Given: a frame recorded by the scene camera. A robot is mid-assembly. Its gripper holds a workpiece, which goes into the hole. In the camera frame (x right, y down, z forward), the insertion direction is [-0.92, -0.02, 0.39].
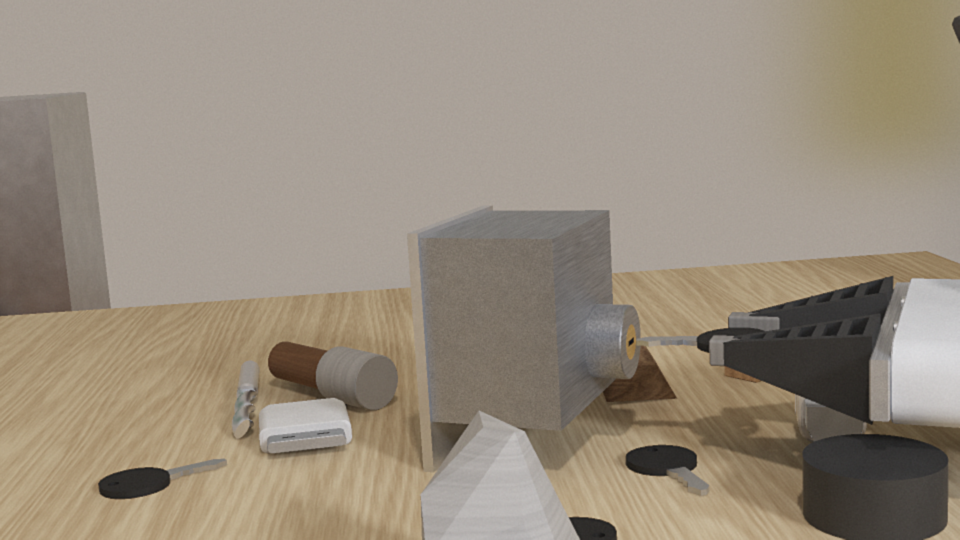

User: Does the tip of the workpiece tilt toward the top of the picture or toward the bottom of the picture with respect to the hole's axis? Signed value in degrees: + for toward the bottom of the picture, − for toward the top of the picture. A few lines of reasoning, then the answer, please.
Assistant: Tip at (637, 341)
20 mm back along its center line: (690, 341)
If it were straight, that would be at (689, 344)
The difference has a component of 3.1 px toward the top of the picture
At about 2.72 px/mm, that's 3.1 / 2.72 = 1.1 mm
Its tail end leans asin(1.1 / 20) = 3° that way, so its tip points toward the bottom of the picture
So: +3
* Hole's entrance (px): (631, 341)
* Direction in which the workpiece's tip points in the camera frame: [-0.94, 0.04, 0.35]
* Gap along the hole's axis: 2.4 mm
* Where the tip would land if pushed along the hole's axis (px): (631, 341)
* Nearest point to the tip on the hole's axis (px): (637, 342)
